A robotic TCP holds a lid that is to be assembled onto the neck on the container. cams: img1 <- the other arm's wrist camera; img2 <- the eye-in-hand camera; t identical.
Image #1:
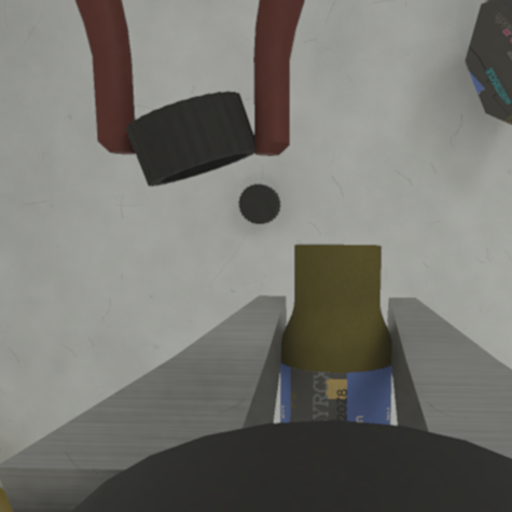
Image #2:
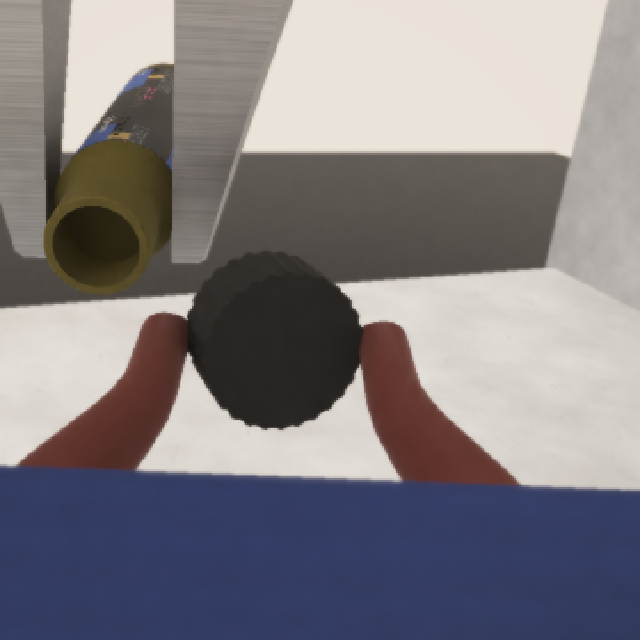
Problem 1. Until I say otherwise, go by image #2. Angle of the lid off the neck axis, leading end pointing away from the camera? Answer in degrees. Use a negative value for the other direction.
11
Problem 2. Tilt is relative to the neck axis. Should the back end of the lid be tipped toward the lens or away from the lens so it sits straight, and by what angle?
Away from the lens, 11°
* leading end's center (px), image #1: (204, 168)
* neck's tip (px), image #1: (338, 244)
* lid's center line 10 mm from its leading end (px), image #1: (186, 118)
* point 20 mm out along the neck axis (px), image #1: (339, 139)
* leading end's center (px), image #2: (262, 326)
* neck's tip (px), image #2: (96, 247)
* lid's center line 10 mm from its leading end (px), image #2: (283, 350)
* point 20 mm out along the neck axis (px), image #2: (69, 299)
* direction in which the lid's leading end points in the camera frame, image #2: [-0.31, -0.33, 0.89]
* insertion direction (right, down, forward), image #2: [0.02, -0.44, 0.90]
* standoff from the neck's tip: 15 mm
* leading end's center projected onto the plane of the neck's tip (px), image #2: (264, 285)
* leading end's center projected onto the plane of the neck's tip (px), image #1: (205, 243)
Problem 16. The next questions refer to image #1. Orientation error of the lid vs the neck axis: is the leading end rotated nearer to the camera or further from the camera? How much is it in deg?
further, 4 degrees
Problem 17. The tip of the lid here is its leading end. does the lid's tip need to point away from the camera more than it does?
no
